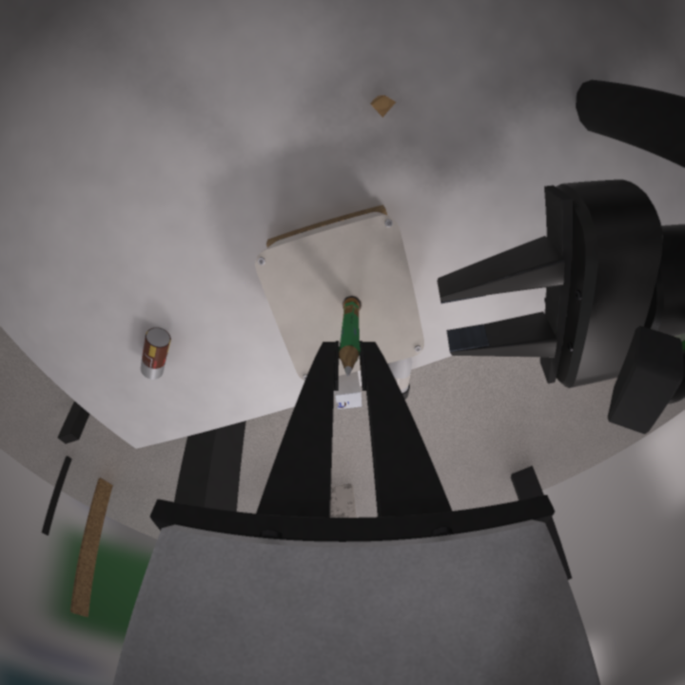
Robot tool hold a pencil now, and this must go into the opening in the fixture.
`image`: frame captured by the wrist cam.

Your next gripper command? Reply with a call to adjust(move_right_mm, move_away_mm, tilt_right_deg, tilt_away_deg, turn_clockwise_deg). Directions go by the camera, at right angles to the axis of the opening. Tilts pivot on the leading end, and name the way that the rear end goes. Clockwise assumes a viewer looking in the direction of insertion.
adjust(0.5, 0.3, 2, 3, 0)

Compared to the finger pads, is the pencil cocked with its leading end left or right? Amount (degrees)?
right, 2 degrees
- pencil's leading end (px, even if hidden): (351, 304)
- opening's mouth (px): (352, 304)
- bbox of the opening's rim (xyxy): [343, 296, 361, 313]
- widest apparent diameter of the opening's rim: 18 px
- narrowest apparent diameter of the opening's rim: 17 px
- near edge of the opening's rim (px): (351, 296)
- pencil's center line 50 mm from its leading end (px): (349, 335)
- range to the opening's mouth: 19.9 cm
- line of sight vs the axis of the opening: 19 degrees
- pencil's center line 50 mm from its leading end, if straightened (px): (354, 338)
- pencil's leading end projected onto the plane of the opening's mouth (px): (351, 304)
